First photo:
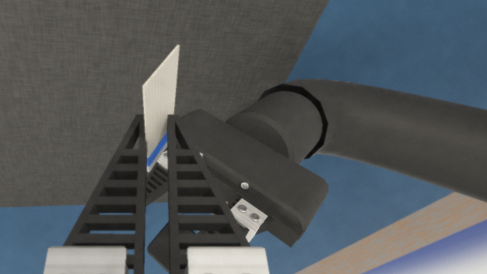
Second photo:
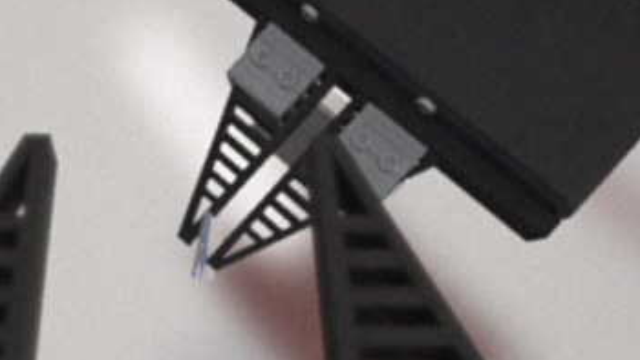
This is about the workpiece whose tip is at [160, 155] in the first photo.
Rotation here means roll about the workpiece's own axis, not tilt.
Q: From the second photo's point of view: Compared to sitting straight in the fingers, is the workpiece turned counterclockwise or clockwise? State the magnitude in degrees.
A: Counterclockwise, 32°
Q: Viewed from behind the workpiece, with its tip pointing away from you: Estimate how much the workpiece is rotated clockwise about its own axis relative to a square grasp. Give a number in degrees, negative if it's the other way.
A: 32
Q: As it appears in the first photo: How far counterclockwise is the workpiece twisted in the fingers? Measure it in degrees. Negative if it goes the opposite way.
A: -32
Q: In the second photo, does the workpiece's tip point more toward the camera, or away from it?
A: Toward
